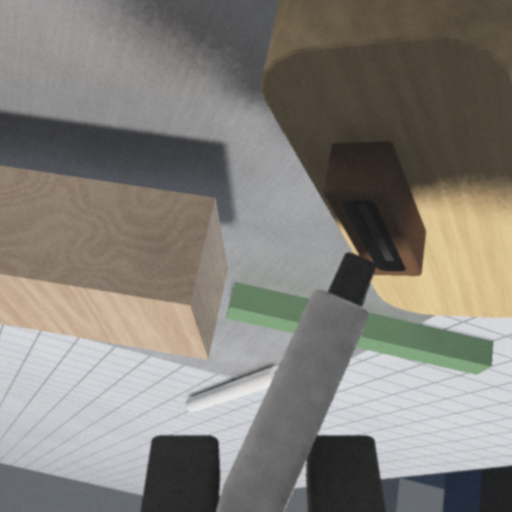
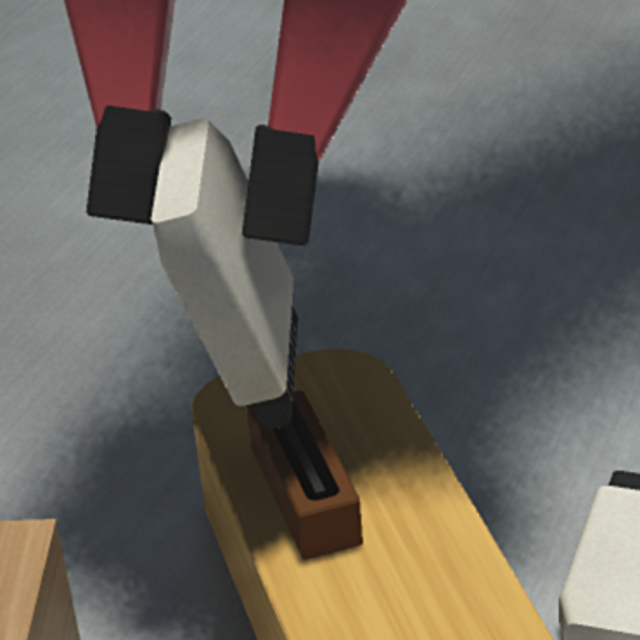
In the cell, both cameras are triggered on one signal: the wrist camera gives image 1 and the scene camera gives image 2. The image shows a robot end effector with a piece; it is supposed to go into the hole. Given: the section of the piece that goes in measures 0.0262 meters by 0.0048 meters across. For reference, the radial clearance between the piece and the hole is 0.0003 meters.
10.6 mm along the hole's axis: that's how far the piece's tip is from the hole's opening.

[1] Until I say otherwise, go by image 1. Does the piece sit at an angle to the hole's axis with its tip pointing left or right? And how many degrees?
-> Right, 15 degrees

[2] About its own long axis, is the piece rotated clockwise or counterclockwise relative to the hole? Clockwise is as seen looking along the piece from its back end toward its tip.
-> Clockwise

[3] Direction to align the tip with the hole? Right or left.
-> Right

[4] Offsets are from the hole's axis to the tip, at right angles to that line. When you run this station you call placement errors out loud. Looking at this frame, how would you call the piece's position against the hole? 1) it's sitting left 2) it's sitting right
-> 1

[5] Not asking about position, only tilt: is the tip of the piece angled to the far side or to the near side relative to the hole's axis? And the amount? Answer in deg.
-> Near side, 6 degrees

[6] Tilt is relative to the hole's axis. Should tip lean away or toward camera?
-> away

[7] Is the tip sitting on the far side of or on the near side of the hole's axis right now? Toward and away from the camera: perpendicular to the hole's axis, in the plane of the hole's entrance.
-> Near side
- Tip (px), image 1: [355, 280]
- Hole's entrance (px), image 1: [376, 238]
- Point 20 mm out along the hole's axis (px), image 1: [360, 352]
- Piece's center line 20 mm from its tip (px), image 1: [302, 398]
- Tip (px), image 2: [281, 371]
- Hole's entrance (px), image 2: [300, 448]
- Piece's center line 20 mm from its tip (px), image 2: [235, 278]
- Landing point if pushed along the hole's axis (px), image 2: [286, 424]
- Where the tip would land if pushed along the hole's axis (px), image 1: [364, 219]

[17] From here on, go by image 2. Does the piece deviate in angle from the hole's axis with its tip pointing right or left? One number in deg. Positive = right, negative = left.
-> +16

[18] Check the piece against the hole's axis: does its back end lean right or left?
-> Left
